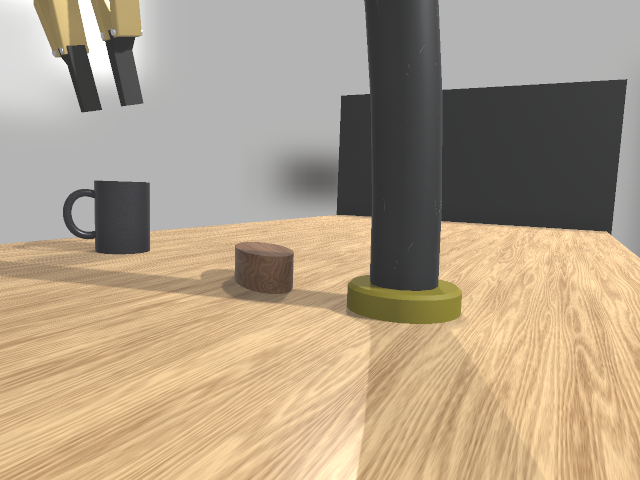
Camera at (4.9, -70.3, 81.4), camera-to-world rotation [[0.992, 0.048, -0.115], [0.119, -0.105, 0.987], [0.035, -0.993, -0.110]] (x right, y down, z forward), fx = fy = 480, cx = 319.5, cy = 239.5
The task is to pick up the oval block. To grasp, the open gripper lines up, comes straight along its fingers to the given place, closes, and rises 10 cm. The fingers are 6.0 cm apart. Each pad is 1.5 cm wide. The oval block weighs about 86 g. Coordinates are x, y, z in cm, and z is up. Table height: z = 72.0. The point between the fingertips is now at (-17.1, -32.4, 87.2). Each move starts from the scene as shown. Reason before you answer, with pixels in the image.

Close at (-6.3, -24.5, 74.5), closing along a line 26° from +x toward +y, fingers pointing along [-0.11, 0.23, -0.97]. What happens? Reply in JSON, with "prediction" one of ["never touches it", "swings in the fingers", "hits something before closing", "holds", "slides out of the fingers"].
Open fingertips: (229, 256) and (289, 255)
Their height above the table: 2.5 cm
Way in: clear.
The fingers overlap it by 1.1 cm from their tips.
Width at the pads: 5.0 cm
Once gripped, the pads press on it head-on.
Weight: about 86 g
Center of mass: (263, 265)
The pads can hold that.
Answer: {"prediction": "holds"}

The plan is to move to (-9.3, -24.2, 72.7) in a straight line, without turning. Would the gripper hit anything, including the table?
Path of the gripper's tip: (111, 108) to (231, 271)
Height above the table: 15.2 cm to 0.7 cm
After 15.3 cm, a finger hits the oval block at (241, 250).
Answer: Yes

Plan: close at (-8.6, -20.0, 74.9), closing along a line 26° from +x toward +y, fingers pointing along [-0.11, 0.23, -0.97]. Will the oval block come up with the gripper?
Open fingertips: (221, 245) and (276, 245)
Their height above the table: 2.9 cm
Way in: clear.
The fingers overlap it by 0.7 cm from their tips.
They meet a corner or a slope.
That's too steep for friction to hold.
Answer: No

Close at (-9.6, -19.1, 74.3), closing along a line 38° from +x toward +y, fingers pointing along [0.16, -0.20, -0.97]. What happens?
Open fingertips: (216, 250) and (267, 248)
Their height above the table: 2.3 cm
Way in: clear.
Between the pads: nothing. They close 0.9 cm to the side of it.
Answer: The fingers miss it, and close on air.

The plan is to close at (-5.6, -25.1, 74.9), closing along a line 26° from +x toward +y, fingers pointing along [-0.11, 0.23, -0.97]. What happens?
Open fingertips: (234, 253) and (295, 252)
Their height above the table: 2.9 cm
Way in: clear.
The fingers overlap it by 0.6 cm from their tips.
Width at the pads: 5.0 cm
Once gripped, the pads press on it head-on.
Weight: about 86 g
Center of mass: (263, 265)
The pads can hold that.
Answer: It's held firmly, and lifts cleanly.
